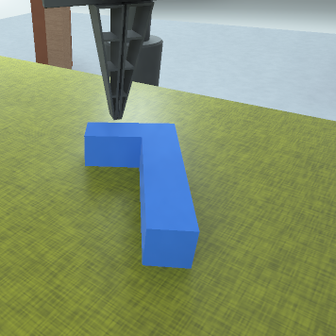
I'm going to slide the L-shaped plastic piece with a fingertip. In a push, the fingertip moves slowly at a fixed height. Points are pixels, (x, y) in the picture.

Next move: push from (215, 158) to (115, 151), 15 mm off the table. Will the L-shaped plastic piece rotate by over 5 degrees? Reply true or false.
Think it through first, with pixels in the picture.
In the picture, it goes mostly left.
The center of mass is at (147, 171).
The push's line passes above the center of mass.
Pushing left, above the center of mass, turns it counterclockwise.
Answer: true
